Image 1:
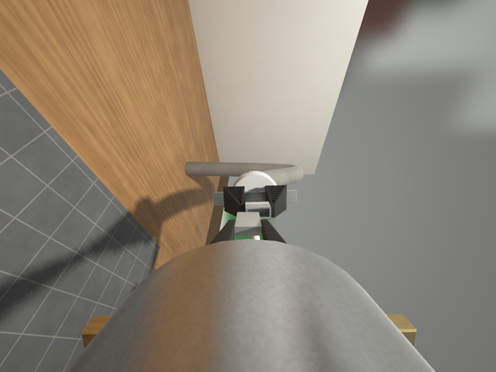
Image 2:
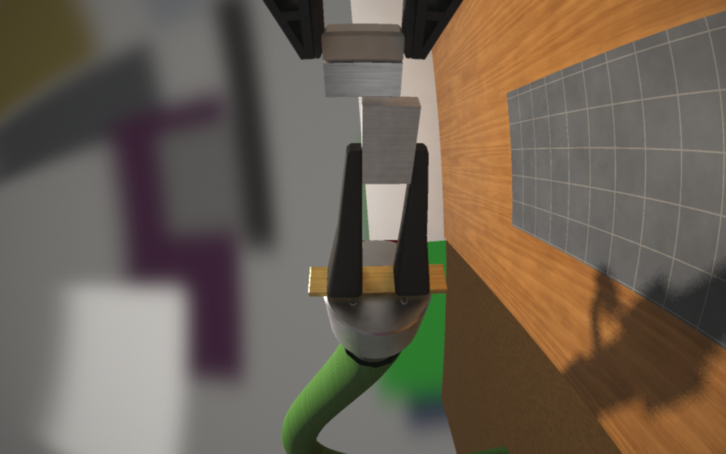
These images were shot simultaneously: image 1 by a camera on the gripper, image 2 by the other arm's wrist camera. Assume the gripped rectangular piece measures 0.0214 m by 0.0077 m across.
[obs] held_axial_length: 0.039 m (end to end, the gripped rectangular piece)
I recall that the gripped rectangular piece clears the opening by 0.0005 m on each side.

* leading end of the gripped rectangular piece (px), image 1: x=248, y=215
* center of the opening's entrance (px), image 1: x=258, y=213
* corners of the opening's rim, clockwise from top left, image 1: x=247, y=209, x=269, y=208, x=269, y=217, x=247, y=217
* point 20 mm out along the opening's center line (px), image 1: x=259, y=219
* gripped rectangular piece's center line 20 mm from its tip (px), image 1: x=248, y=222
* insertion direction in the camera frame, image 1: [0.00, -0.16, 0.99]
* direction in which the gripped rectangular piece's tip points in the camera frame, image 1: [0.00, -0.16, 0.99]
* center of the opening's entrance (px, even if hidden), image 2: x=363, y=89
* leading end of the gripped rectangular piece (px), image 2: x=390, y=101
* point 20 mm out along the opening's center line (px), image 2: x=363, y=133
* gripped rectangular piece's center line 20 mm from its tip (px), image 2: x=388, y=143
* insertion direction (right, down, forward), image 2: [0.00, -0.63, -0.78]
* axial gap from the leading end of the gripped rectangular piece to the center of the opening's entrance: 4.2 mm
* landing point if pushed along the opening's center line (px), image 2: x=391, y=91
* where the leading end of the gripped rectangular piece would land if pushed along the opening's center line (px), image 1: x=248, y=214
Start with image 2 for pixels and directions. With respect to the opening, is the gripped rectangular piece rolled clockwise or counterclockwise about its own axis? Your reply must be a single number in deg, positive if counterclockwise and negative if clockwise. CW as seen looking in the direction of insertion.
-1
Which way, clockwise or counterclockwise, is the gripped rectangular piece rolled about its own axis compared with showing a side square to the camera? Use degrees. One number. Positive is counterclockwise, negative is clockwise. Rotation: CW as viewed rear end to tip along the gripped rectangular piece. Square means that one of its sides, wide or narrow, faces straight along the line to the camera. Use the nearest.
-7
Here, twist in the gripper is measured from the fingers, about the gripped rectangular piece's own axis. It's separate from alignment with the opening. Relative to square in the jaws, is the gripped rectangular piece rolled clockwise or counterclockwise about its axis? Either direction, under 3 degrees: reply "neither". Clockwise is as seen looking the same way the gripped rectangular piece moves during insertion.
neither
